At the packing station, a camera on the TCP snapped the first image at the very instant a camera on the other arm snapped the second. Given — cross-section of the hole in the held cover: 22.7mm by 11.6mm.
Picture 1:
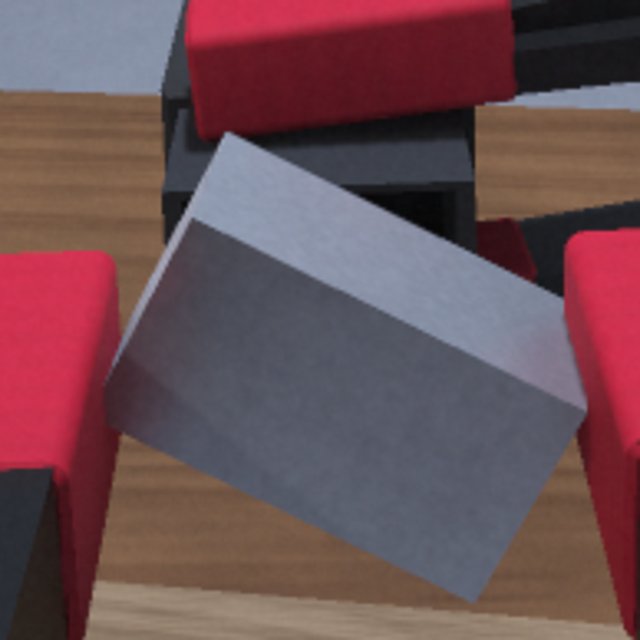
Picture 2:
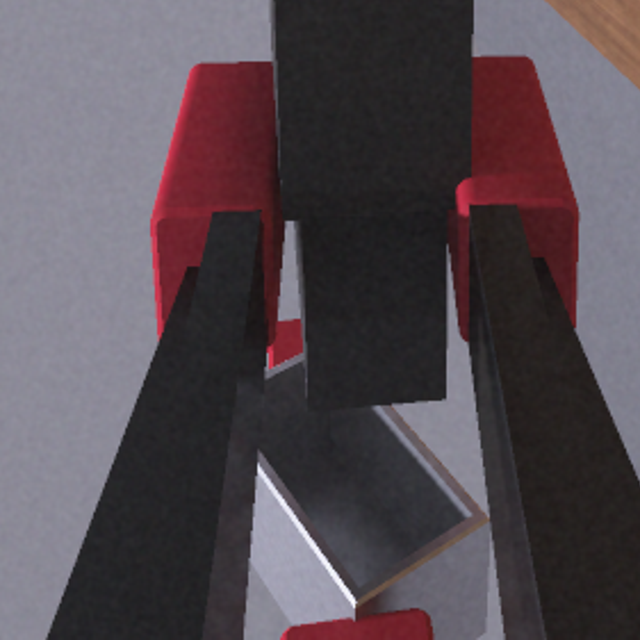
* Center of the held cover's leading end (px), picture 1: [354, 306]
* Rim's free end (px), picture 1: [321, 259]
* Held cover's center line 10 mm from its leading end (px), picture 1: [342, 378]
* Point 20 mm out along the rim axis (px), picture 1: [322, 391]
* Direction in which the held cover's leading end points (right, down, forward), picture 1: [0.05, -0.23, 0.97]
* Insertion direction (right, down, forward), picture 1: [-0.04, -0.22, 0.97]
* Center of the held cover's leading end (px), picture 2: [342, 455]
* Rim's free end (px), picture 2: [364, 313]
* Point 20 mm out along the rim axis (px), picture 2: [367, 494]
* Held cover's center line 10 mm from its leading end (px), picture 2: [343, 534]
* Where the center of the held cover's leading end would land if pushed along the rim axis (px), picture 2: [339, 332]
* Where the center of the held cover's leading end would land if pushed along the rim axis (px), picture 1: [350, 227]
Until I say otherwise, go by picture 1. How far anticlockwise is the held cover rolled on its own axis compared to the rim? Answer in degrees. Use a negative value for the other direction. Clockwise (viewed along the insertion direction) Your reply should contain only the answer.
-28
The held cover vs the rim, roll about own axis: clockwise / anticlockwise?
Clockwise
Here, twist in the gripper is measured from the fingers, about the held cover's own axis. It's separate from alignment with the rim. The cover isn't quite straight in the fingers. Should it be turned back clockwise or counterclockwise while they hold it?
It should be turned back counterclockwise, 28 degrees.
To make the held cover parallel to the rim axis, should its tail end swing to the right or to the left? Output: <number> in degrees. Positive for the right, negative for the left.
5
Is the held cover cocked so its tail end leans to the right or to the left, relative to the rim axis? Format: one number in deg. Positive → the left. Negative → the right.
5
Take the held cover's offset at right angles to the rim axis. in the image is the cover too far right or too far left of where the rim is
too far right
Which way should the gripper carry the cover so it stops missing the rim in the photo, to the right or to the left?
It should carry it to the left.
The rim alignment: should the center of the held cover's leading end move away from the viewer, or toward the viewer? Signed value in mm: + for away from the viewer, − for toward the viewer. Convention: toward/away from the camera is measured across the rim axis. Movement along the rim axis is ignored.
2.4
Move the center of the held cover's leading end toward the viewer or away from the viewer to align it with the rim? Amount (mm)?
Away, 2.4 mm
